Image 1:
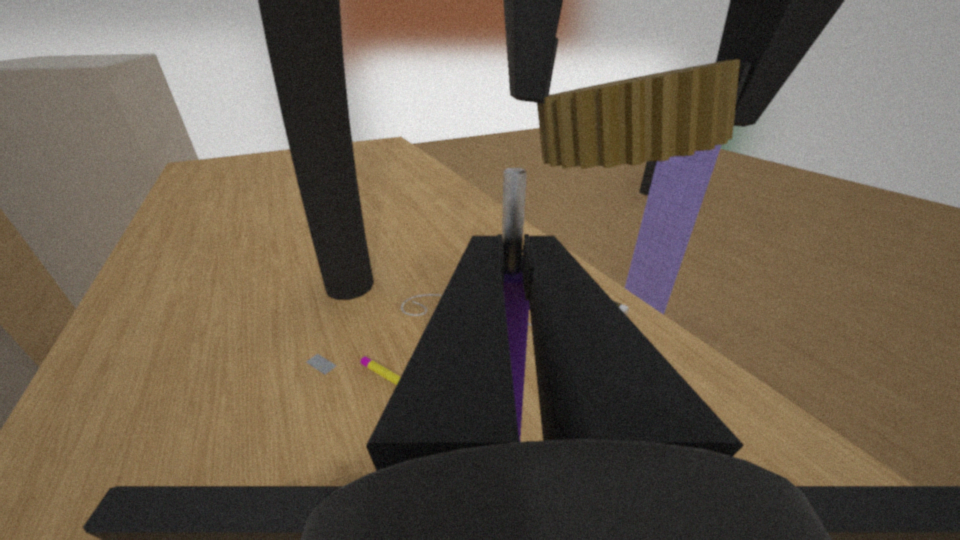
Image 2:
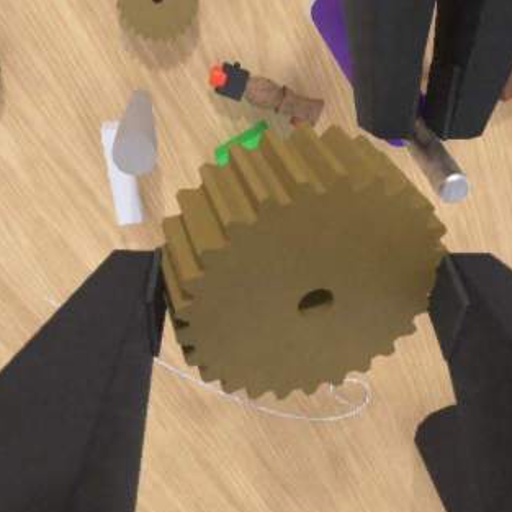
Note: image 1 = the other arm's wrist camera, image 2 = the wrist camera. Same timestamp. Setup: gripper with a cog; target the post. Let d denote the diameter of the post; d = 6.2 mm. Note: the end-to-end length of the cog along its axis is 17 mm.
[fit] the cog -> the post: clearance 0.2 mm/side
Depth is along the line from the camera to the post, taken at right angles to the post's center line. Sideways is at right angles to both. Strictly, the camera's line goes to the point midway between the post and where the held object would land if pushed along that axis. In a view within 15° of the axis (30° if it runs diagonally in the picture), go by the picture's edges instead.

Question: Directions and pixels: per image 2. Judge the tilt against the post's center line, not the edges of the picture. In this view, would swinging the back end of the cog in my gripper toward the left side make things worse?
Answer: No
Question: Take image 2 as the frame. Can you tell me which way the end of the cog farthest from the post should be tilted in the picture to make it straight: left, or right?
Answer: Left
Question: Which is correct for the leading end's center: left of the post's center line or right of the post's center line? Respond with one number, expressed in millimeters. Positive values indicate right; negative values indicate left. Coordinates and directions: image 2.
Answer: -33
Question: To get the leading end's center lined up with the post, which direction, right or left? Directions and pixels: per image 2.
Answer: right
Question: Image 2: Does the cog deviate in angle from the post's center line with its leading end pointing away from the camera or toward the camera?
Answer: toward
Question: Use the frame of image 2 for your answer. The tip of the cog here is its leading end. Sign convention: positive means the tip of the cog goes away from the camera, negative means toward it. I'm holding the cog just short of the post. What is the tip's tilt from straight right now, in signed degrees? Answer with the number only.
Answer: -6
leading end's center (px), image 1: [629, 147]
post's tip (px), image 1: [515, 169]
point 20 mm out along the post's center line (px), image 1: [518, 86]
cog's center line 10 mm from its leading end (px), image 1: [628, 109]
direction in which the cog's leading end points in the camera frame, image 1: [0.18, 0.89, 0.41]
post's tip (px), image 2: [455, 190]
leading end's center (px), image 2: [283, 244]
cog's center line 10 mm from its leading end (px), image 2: [301, 277]
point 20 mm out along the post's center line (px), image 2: [497, 252]
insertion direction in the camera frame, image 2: [-0.08, -0.66, 0.75]
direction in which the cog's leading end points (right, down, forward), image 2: [-0.26, -0.65, 0.71]
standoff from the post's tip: 5 mm
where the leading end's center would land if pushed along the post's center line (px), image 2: [279, 231]
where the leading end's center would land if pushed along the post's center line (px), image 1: [626, 163]
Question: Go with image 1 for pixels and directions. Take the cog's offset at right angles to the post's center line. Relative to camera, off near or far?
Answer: Far
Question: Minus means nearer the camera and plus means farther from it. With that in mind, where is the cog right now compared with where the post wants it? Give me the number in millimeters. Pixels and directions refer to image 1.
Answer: +16 mm
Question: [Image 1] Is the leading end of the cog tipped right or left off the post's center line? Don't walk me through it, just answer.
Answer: right
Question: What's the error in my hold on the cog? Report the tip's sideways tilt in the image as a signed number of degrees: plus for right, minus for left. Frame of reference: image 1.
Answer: 10°
